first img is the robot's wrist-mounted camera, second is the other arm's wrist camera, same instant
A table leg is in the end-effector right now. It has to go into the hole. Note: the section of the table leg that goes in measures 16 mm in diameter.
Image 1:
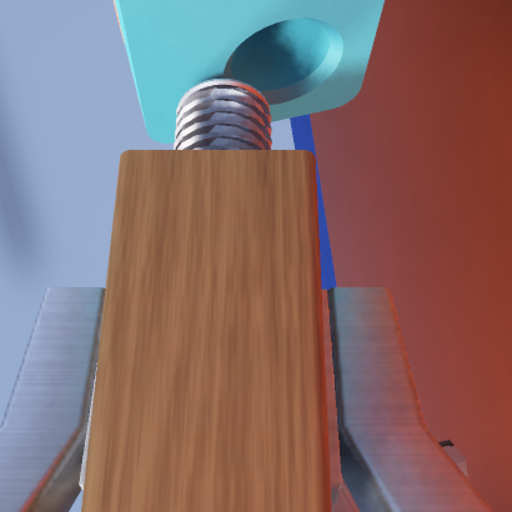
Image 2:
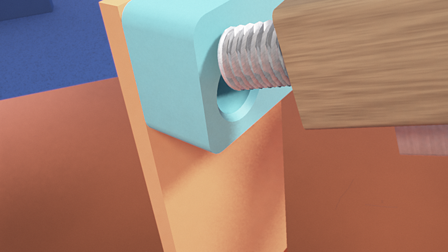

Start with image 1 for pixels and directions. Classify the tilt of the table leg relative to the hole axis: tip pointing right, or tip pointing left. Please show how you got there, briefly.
Tip at [224, 112]
50 mm back along its center line: [216, 394]
If it were straight, that would be at [310, 399]
The difference has a component of 79.7 px left
At about 7.28 px/mm, that's 79.7 / 7.28 = 10.9 mm
Its tail end leans asin(10.9 / 50) = 13° that way, so its tip points right
Answer: Right

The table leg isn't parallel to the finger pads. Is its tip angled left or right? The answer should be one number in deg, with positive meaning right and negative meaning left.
0

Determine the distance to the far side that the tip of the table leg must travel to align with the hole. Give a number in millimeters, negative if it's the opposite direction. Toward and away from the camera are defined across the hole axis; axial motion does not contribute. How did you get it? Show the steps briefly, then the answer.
Image 1: tip at [224, 112], hole at [283, 65]
Image 2: tip at [234, 59], hole at [240, 85]
Let g be the gap along the axis, d the offset away from image 1's camera, and s the offset to the right in image 1
s ≈ -11.6 mm
In image 1 it looks 3.4 mm out along the axis: 0.8 g + 0.59 d + 0.04 s = 3.4
In image 2 it looks -3.1 mm out along the axis: 0.84 g - 0.36 d + 0.41 s = -3.1
Solving: g = 3.0 mm, d = 2.5 mm
Answer: -2.5

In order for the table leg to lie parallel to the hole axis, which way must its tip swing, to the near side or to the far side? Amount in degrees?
13° to the near side
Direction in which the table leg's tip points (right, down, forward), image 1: [0.00, -0.87, 0.49]
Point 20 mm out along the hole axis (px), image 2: [306, 104]
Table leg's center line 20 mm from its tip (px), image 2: [310, 49]
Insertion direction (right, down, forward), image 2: [-0.79, -0.28, 0.55]
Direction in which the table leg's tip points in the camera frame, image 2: [-0.82, 0.03, 0.57]
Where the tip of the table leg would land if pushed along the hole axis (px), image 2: [225, 56]
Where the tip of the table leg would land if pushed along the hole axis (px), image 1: [219, 97]
